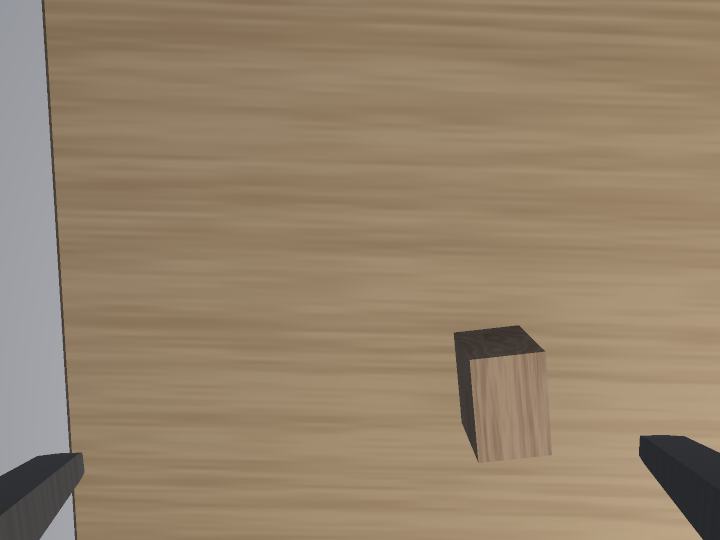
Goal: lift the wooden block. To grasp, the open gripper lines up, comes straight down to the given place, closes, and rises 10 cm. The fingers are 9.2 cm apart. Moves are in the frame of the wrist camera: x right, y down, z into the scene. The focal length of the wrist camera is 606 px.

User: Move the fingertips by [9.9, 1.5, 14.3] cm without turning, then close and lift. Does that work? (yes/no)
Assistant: no

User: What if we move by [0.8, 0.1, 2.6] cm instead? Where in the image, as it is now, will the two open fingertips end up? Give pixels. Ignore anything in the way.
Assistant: [176, 428] and [618, 415]
